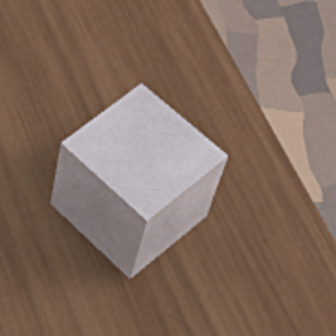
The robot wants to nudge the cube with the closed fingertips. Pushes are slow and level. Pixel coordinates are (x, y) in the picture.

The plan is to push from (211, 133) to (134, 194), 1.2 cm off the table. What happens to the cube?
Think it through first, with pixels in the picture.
In the picture, it goes mostly left.
The center of mass is at (135, 180). Projected to the push's height, it's at (131, 194).
The push's line passes through the center of mass.
Pushing left, through the center of mass, slides it with almost no turn.
Answer: It slides along with almost no turn.
